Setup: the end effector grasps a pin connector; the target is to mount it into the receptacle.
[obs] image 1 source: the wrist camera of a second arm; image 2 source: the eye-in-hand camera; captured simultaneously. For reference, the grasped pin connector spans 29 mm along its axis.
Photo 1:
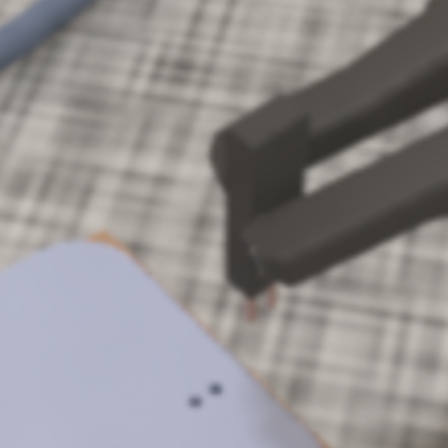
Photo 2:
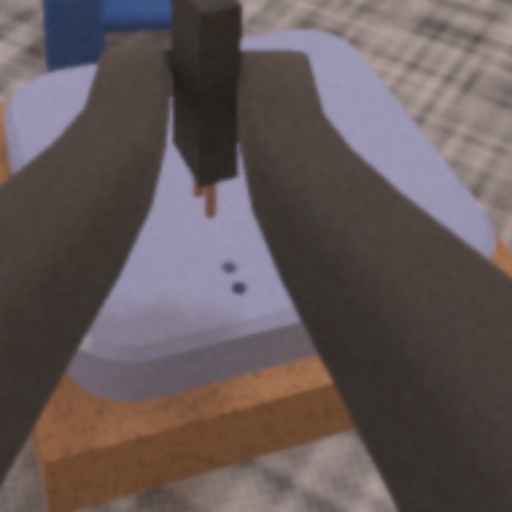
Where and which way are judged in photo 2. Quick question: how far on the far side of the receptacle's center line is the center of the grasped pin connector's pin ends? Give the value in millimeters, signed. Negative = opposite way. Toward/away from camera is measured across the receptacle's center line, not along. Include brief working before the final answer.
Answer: Photo 2: bottom at [204, 203], receptacle at [234, 276]
Photo 1: bottom at [261, 311], receptacle at [205, 395]
Let g be the gap along the axis, d the offset away from photo 2's camera, and s the offset to the right in photo 2
s ≈ -3.9 mm
In photo 2 it looks 7.7 mm out along the axis: 0.68 g + 0.73 d + 0.02 s = 7.7
In photo 1 it looks 7.1 mm across the axis (right is positive): -0.96 d - 0.28 s = 7.1
Solving: g = 18.2 mm, d = -6.3 mm
=> -6.3
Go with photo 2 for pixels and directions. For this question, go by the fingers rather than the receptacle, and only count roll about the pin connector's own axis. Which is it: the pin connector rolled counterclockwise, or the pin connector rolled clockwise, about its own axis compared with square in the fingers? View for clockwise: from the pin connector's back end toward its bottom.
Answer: Counterclockwise
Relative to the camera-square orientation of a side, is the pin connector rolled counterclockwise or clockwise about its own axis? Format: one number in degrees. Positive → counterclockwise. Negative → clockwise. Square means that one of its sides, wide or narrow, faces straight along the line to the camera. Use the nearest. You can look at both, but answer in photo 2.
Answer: 23
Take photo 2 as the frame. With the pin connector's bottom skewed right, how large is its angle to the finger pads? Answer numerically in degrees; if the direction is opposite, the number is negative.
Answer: 1
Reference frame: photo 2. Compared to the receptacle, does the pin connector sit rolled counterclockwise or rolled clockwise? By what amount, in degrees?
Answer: 4° counterclockwise
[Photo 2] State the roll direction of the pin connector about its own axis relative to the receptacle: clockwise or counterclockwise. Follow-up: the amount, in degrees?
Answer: 4° counterclockwise
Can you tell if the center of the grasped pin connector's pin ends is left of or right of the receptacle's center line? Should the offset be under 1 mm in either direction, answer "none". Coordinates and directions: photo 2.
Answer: Left
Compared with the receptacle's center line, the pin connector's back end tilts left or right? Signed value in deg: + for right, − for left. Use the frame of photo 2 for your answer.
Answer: -1
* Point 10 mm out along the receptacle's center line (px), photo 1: [204, 345]
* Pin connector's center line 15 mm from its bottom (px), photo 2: [204, 97]
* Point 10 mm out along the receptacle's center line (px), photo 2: [237, 218]
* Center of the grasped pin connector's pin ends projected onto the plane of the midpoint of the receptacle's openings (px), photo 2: [201, 314]
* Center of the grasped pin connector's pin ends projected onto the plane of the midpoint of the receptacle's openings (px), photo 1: [258, 405]
